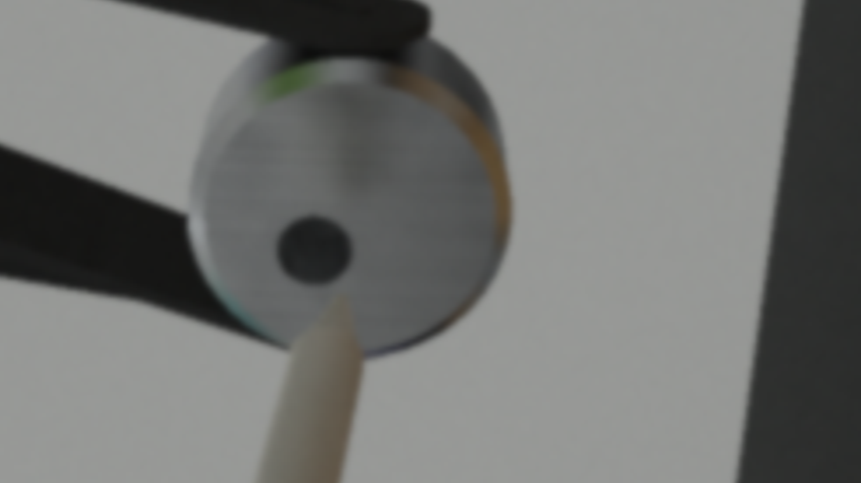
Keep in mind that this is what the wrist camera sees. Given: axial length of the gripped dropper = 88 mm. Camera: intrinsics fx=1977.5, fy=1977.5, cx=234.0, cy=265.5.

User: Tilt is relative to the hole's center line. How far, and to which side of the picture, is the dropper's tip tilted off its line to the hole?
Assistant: 5° to the right
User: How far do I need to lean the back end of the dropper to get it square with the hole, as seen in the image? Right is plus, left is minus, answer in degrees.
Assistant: 5°
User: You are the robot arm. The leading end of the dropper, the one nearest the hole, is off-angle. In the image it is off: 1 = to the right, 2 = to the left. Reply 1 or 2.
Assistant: 1
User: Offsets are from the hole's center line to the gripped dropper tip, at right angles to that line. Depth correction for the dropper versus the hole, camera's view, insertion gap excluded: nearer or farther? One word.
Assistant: farther
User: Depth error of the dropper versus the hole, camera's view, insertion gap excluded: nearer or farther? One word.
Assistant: nearer
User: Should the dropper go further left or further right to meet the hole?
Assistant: left
